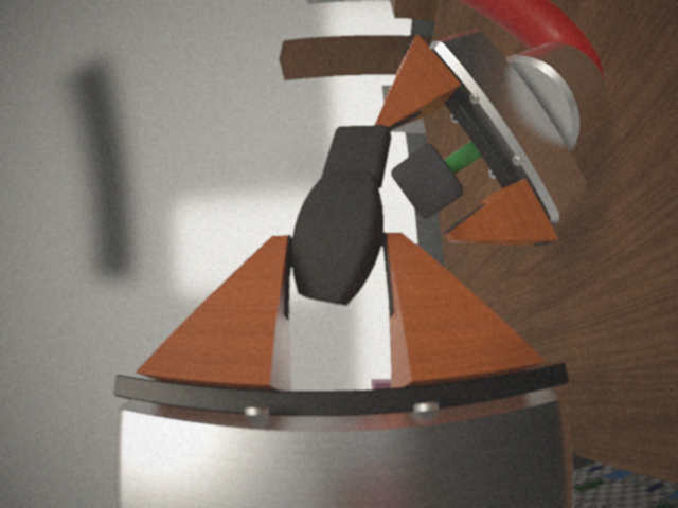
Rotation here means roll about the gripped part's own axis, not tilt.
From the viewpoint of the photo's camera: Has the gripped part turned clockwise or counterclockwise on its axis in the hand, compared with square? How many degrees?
Counterclockwise, 19.2 degrees

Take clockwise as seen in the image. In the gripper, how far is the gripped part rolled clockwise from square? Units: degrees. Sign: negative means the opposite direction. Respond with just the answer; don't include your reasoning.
-19.2

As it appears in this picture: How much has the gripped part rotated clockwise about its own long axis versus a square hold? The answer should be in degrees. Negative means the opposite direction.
-19.2
